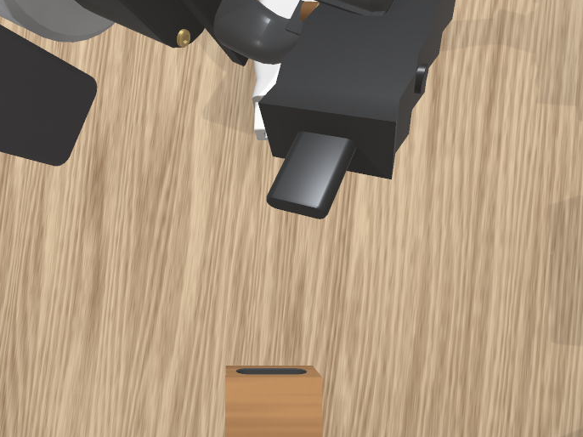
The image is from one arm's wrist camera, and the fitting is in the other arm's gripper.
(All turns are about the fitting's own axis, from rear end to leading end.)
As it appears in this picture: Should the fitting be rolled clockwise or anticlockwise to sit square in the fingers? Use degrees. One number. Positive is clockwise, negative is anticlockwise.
4
